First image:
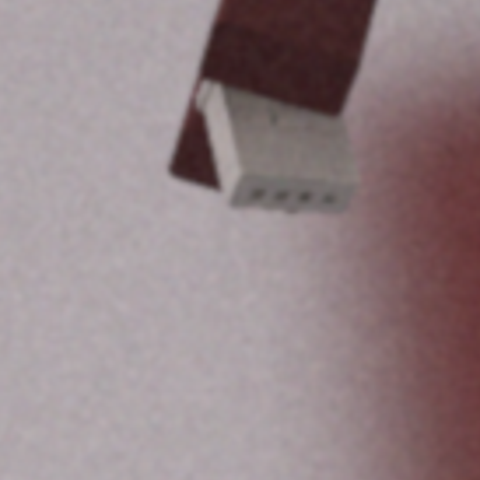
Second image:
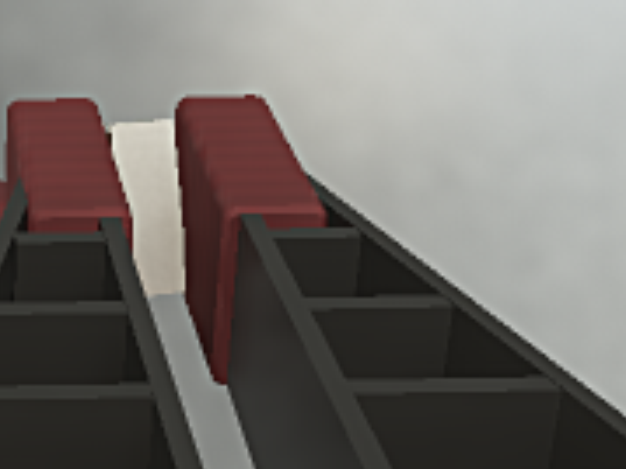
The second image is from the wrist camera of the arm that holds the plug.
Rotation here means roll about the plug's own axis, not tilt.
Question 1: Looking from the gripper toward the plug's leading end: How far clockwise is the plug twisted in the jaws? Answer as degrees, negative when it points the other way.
-4
